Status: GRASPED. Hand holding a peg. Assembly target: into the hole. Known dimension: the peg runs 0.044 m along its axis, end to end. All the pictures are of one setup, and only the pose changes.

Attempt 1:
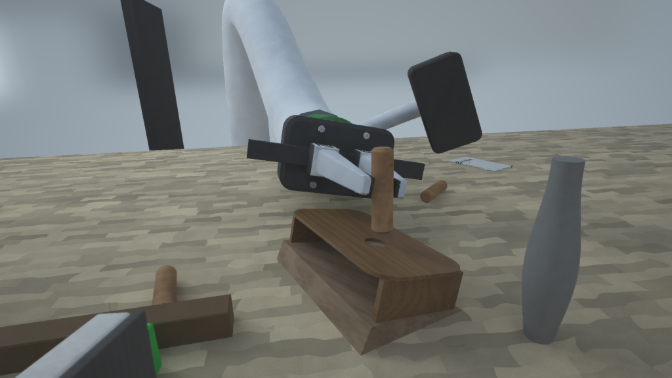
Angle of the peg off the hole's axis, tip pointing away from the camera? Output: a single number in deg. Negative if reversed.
3.6
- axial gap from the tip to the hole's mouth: 6.8 mm

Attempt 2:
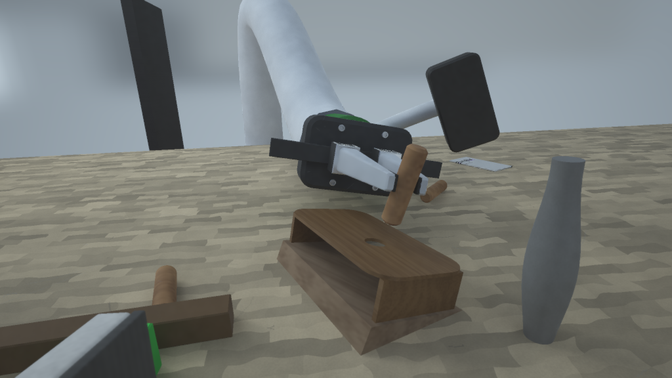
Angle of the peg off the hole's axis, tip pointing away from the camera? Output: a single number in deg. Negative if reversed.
8.3
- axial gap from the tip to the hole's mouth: 10.2 mm

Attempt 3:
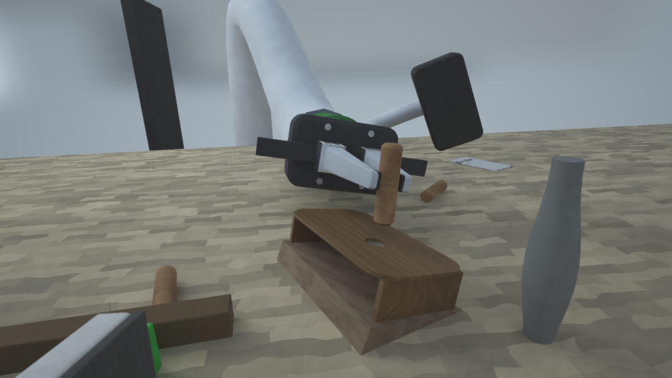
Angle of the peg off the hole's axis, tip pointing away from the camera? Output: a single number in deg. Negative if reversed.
5.2
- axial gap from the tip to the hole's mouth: 8.6 mm

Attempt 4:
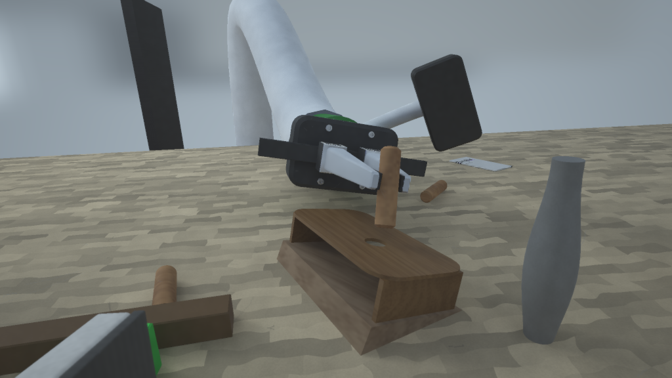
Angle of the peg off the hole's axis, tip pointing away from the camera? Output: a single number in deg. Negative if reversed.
-16.1
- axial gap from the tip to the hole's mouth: 7.5 mm

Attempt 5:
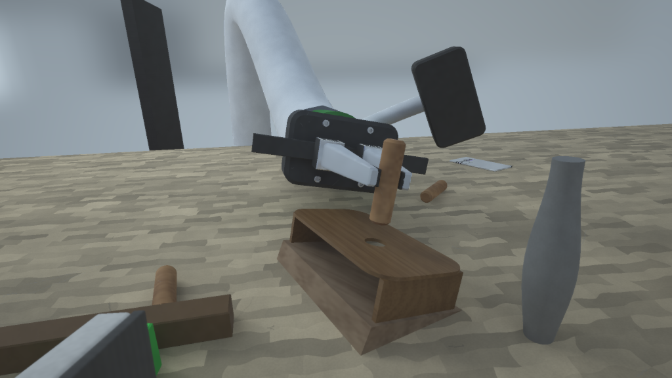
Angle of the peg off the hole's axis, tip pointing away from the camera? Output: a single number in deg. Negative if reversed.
0.0
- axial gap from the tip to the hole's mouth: 10.8 mm

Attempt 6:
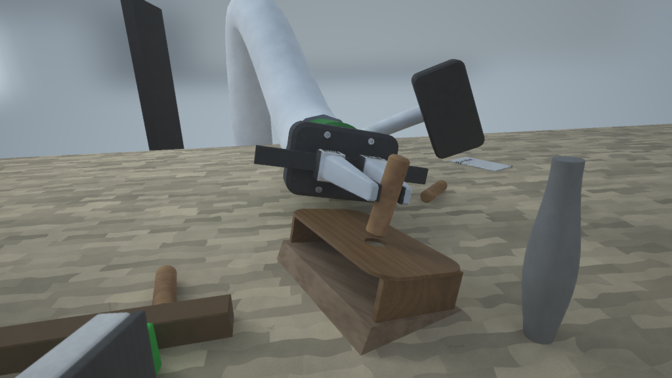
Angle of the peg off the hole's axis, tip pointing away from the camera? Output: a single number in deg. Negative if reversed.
1.4
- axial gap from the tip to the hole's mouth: 3.2 mm

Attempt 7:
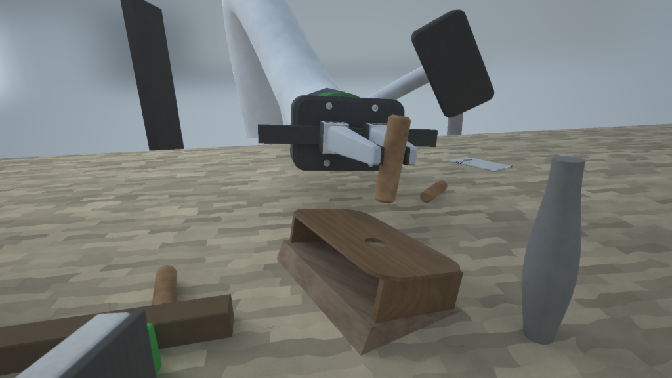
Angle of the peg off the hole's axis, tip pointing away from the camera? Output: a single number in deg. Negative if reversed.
0.0
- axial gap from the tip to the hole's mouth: 22.7 mm

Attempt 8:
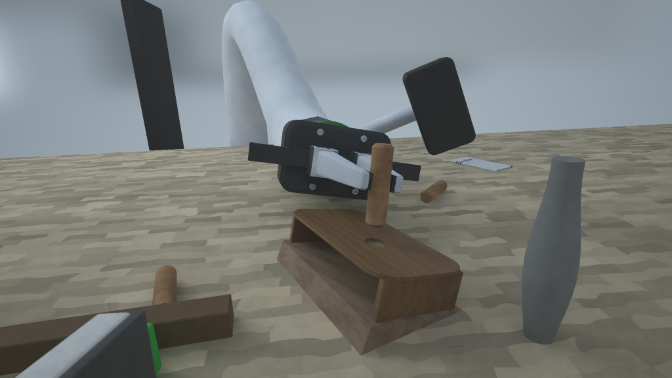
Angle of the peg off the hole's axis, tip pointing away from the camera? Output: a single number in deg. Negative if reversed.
2.2
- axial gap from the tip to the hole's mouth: 7.7 mm
